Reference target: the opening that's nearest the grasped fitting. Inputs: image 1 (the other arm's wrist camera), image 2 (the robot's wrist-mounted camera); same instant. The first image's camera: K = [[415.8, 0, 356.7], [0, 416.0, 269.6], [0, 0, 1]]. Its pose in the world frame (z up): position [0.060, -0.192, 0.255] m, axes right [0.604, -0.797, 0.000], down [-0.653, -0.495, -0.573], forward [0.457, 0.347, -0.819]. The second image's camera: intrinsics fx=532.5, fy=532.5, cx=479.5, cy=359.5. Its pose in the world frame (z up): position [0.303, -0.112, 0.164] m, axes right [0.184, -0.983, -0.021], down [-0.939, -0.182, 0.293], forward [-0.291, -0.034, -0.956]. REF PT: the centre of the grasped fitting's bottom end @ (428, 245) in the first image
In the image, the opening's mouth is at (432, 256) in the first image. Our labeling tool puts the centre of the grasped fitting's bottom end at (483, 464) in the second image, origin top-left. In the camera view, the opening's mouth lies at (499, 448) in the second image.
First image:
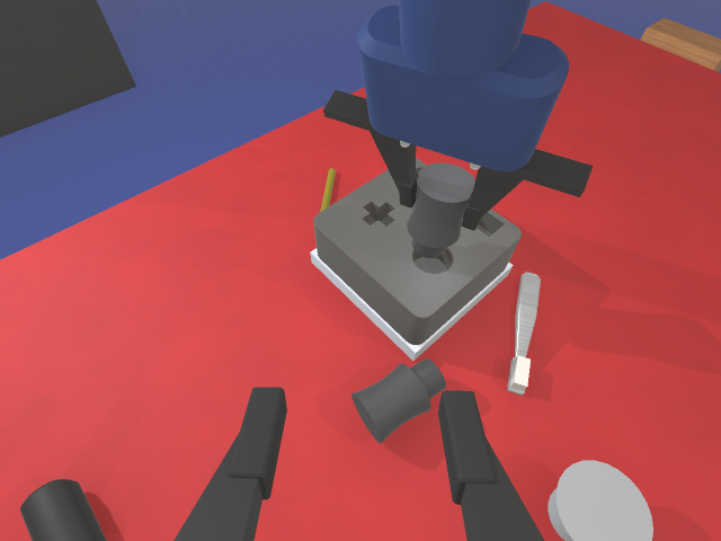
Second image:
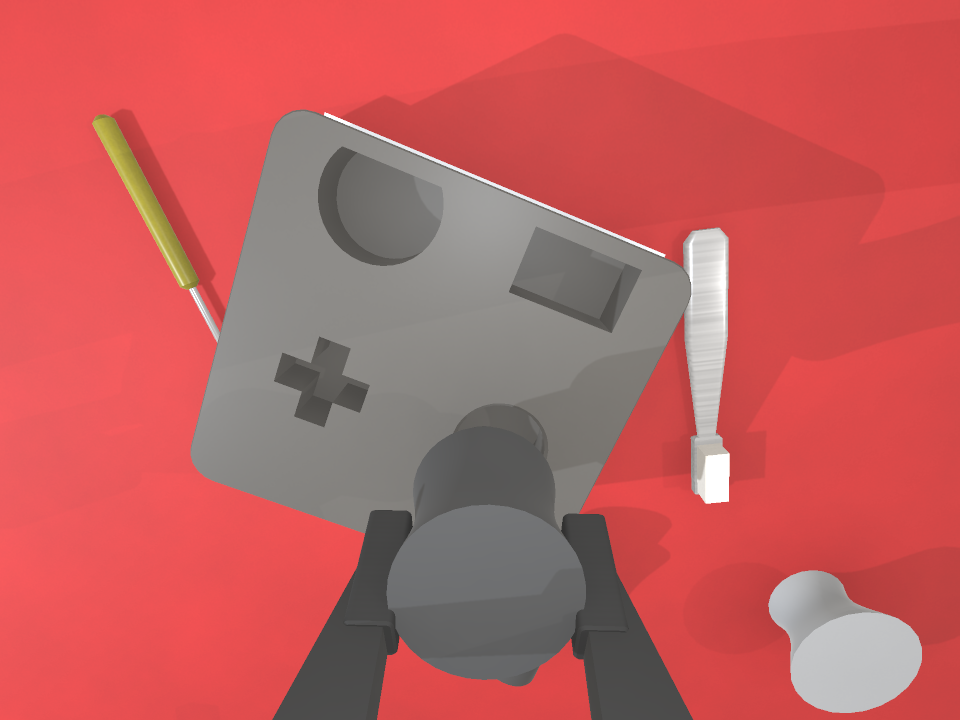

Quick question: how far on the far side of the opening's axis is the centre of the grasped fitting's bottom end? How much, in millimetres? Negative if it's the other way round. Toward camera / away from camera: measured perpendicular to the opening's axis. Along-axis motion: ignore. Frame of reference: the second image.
-0.1
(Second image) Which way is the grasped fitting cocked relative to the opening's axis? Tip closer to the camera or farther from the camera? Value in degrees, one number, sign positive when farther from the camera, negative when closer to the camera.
4
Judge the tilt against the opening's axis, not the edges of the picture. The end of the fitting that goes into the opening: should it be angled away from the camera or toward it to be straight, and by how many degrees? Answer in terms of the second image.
Toward the camera, 4°
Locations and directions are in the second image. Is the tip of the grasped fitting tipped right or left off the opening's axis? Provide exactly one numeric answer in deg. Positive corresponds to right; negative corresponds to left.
-1
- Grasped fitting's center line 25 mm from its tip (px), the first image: (435, 219)
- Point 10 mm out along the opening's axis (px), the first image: (434, 248)
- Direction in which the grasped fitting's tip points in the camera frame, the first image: [-0.05, 0.62, 0.79]
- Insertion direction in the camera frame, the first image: [0.00, 0.57, 0.82]
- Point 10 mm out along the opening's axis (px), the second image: (499, 465)
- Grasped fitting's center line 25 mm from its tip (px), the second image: (484, 509)
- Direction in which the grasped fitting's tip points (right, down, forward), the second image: [0.00, -0.22, 0.98]
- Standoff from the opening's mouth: 10.1 mm
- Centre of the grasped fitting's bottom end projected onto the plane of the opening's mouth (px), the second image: (484, 448)
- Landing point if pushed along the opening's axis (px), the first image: (426, 254)
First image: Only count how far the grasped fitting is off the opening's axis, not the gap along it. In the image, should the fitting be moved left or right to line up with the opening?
Right
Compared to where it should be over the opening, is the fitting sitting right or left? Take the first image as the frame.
left
